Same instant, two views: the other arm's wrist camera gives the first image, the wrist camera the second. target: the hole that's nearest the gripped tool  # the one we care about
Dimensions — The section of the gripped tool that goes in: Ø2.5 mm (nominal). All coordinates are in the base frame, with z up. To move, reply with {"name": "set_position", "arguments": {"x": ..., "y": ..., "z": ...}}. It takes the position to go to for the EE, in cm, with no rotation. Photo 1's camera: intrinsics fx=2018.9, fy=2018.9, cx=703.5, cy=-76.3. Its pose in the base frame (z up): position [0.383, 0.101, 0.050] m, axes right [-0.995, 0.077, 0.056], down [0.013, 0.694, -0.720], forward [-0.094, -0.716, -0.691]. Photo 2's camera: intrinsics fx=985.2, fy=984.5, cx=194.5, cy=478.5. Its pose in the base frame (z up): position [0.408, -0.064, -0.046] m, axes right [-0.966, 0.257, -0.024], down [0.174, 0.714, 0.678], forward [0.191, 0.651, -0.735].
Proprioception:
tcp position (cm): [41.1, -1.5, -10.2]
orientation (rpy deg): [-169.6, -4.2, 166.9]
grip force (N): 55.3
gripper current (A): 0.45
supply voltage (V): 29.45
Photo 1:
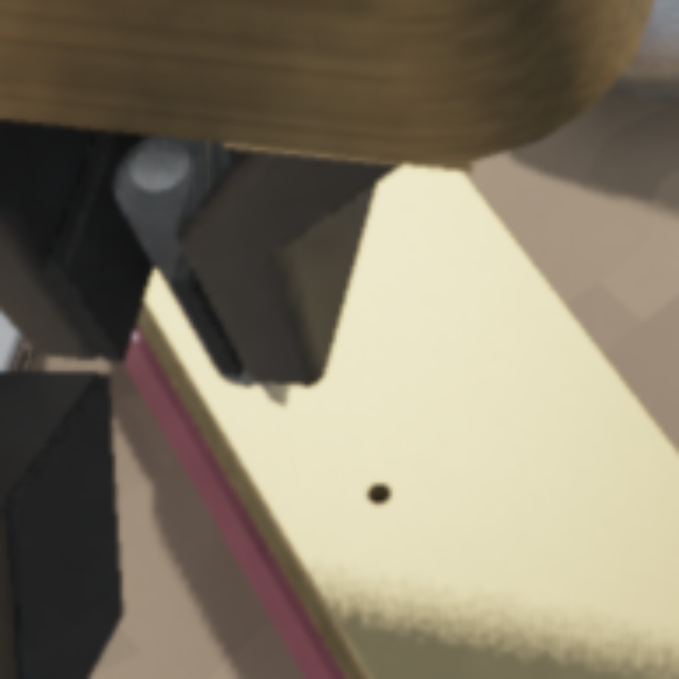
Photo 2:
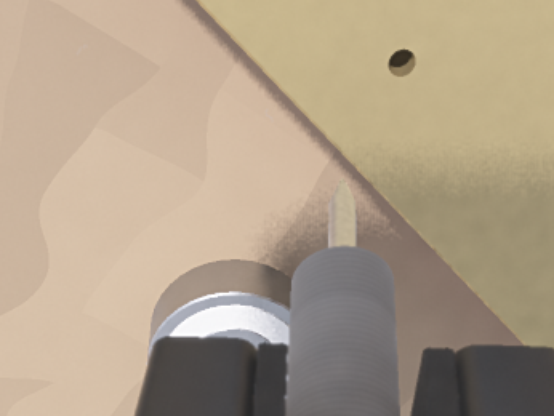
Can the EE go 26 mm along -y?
{"name": "set_position", "arguments": {"x": 41.1, "y": -4.1, "z": -10.2}}
